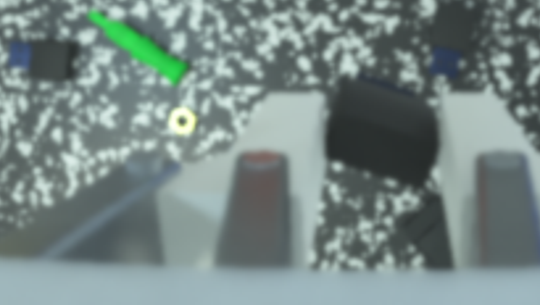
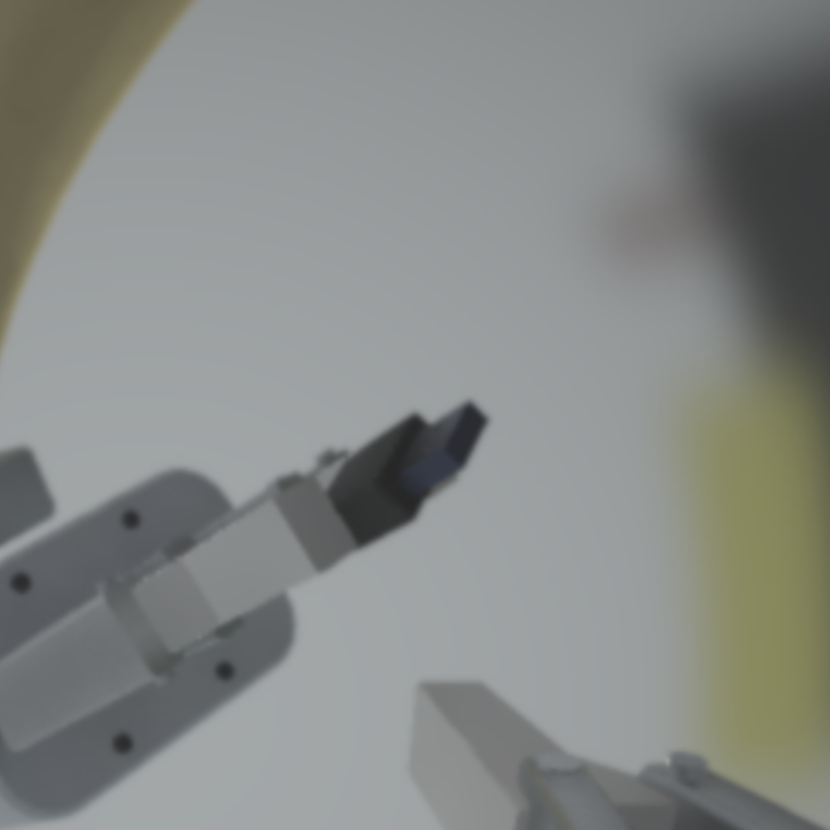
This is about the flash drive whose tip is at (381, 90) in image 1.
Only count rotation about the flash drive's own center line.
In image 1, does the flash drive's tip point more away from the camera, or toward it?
Away
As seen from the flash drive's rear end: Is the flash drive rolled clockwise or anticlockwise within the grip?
Clockwise
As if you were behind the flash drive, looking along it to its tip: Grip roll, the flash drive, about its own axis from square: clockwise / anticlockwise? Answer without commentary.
Clockwise
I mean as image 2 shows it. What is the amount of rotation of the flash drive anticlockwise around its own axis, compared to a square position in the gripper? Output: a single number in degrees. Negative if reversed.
20
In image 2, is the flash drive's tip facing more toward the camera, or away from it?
Toward
